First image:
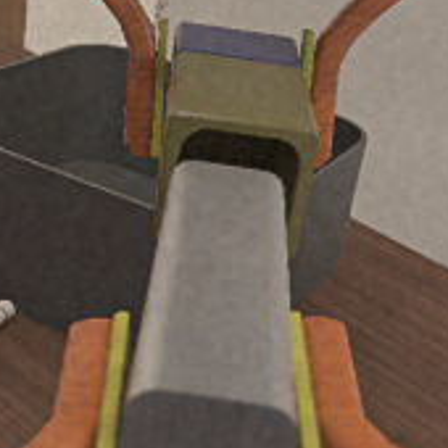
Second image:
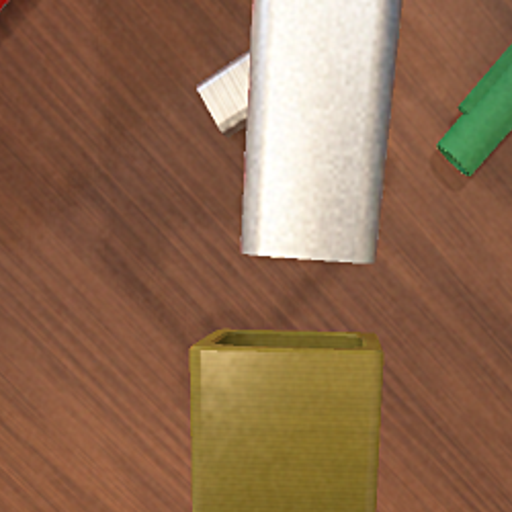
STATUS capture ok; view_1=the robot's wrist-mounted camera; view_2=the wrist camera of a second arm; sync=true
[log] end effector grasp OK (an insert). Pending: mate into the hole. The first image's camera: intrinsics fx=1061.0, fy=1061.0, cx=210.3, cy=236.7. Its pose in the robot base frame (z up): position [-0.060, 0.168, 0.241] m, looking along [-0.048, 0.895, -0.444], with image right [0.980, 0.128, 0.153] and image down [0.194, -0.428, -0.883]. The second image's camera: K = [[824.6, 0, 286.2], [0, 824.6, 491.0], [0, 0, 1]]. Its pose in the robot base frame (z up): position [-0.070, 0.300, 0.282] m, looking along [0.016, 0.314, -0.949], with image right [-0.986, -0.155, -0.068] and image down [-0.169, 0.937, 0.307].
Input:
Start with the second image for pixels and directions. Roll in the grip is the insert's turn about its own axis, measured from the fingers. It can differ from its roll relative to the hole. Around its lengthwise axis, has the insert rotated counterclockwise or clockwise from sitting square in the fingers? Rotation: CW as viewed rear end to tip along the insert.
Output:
clockwise

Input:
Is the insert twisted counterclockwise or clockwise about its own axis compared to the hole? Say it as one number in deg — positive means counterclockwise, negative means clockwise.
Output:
0

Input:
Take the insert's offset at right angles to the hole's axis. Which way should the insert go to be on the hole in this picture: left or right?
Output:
left

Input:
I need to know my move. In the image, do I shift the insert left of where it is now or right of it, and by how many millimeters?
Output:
Left of it, 2.0 mm

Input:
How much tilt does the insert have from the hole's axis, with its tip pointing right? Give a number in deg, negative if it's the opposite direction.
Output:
-3

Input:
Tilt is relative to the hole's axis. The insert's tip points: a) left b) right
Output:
a

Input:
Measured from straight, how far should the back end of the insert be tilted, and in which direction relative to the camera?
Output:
3°, away from the camera
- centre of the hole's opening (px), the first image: (234, 190)
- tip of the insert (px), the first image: (221, 217)
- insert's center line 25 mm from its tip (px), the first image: (215, 302)
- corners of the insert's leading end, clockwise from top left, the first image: (173, 157), (287, 174), (267, 275), (159, 259)
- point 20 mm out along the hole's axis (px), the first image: (237, 255)
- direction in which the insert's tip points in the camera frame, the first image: [0.04, -0.42, 0.91]
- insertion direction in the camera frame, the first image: [-0.01, -0.48, 0.88]
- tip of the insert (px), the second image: (309, 254)
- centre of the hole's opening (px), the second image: (291, 338)
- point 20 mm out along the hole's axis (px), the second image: (294, 169)
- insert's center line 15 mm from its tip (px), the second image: (319, 120)
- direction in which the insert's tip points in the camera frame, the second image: [-0.07, 0.94, 0.33]
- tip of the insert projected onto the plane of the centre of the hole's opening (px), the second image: (307, 339)
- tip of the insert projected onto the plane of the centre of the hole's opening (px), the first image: (220, 186)

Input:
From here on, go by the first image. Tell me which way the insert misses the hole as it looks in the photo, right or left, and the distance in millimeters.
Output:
Left, 1.9 millimeters

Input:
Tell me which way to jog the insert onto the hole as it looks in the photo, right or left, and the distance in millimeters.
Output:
Right, 1.9 millimeters

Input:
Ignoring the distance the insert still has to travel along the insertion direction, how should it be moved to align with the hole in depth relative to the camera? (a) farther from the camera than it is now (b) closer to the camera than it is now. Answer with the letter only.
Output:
a
